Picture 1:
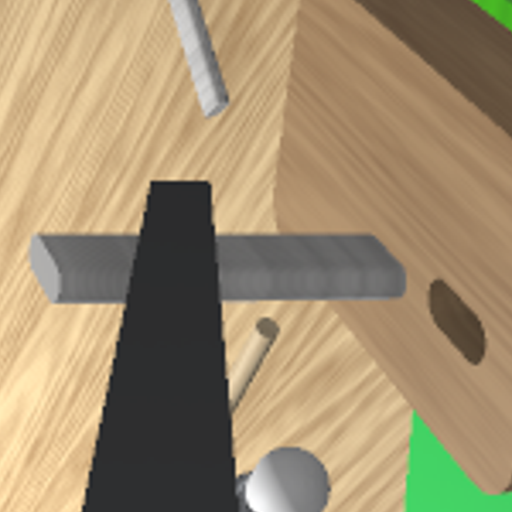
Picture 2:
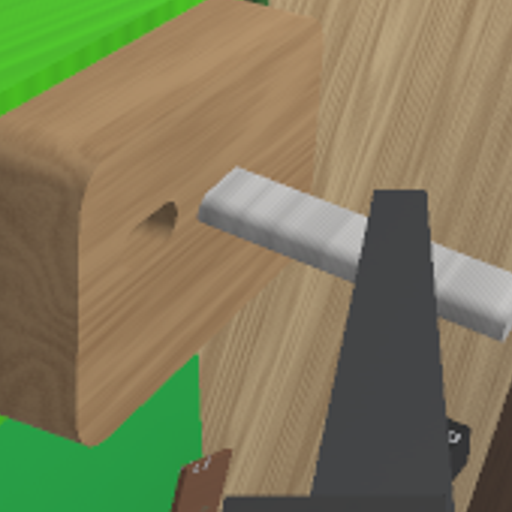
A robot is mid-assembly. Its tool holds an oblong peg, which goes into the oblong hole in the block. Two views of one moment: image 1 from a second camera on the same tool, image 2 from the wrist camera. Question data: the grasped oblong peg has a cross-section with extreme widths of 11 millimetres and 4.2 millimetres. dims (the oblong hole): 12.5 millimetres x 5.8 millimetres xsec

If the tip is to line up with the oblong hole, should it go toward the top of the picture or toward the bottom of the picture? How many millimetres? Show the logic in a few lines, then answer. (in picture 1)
Tip at x=384, y=266, oblong hole at x=456, y=320
Gap along the axis ≈ 2.2 mm
Pushed straight in, it lands at x=400, y=264
Its miss has a component of 63.5 px toward the top of the picture
Scale that way ≈ 9.02 px/mm
Offset = 63.5 / 9.02 = 7.0 mm
Answer: Down, 7.0 mm

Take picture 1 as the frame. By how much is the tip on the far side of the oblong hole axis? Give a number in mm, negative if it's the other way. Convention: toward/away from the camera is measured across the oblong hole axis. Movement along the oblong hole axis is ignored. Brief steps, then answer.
Picture 1: tip at x=384, y=266, oblong hole at x=456, y=320
Picture 2: tip at x=219, y=194, oblong hole at x=150, y=235
Let g be the gap along the axis, d the offset away from picture 1's camera, and s the offset downward in picture 1
s ≈ -7.0 mm
In picture 1 it looks 7.1 mm out along the axis: 0.87 g + 0.49 d + 0.01 s = 7.1
In picture 2 it looks -7.5 mm across the axis (down is positive): -0.93 d - 0.36 s = -7.5
Solving: g = 2.2 mm, d = 10.8 mm
Answer: 10.8

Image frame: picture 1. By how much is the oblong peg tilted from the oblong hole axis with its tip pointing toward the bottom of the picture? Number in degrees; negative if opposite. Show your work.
Tip at x=384, y=266
30 mm back along its center line: x=140, y=267
If it were straight, that would be at x=138, y=297
The difference has a component of 29.0 px toward the top of the picture
At about 9.33 px/mm, that's 29.0 / 9.33 = 3.1 mm
Its rear end leans asin(3.1 / 30) = 6° that way, so its tip points toward the bottom of the picture
Answer: 6

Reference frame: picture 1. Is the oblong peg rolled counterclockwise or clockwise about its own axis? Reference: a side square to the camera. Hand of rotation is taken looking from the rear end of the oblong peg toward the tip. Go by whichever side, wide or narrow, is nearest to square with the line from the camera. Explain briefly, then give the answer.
Across its tip, its midline runs from x=380, y=282 to x=388, y=249
Square to the camera, that would run from x=384, y=284 to x=383, y=247
So it's rolled about 28° clockwise
Answer: Clockwise

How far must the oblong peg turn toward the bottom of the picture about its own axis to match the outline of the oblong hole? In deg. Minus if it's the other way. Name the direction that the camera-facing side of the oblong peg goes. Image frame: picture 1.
3

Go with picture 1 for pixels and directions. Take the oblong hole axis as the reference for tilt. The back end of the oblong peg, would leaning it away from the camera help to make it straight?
Yes

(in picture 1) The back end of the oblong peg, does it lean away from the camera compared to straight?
No
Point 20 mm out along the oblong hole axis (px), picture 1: x=289, y=344
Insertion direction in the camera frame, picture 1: [0.92, -0.07, 0.38]
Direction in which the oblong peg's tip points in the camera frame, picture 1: [0.91, 0.04, 0.40]
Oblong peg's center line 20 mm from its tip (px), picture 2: x=361, y=249
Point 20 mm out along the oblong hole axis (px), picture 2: x=299, y=281
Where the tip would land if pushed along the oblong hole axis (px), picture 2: x=204, y=189
